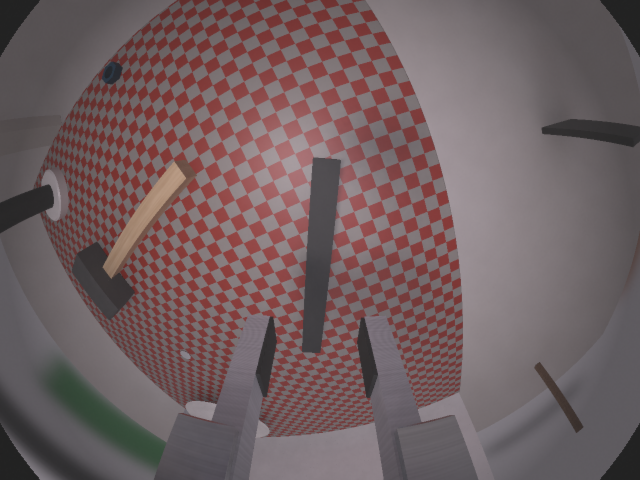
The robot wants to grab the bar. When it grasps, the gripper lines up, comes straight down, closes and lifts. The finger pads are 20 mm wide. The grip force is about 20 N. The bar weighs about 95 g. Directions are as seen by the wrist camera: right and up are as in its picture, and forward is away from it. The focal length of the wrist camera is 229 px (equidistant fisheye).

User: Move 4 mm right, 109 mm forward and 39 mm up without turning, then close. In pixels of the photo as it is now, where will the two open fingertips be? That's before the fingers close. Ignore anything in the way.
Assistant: (299, 249) and (345, 250)

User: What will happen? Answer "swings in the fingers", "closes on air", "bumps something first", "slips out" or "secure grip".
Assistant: secure grip
